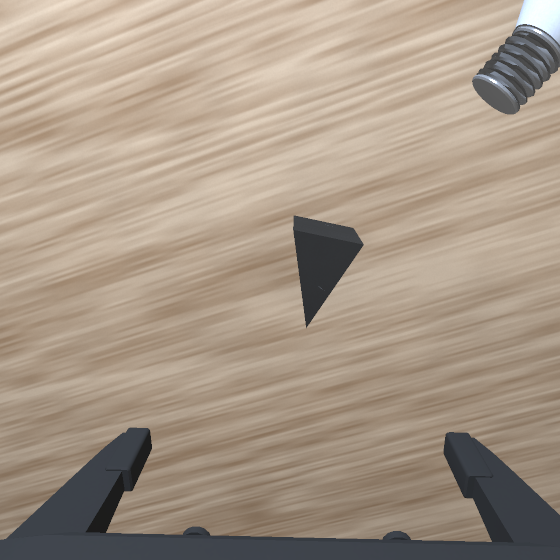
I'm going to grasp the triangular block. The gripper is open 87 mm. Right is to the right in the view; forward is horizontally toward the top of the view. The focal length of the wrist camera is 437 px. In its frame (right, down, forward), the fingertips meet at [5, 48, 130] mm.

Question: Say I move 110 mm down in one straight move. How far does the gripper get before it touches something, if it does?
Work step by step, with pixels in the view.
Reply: Path of the gripper's tip: [295, 440] to [296, 305]
Height above the table: 132 mm to 22 mm
Nothing is in the way.
Answer: All the way
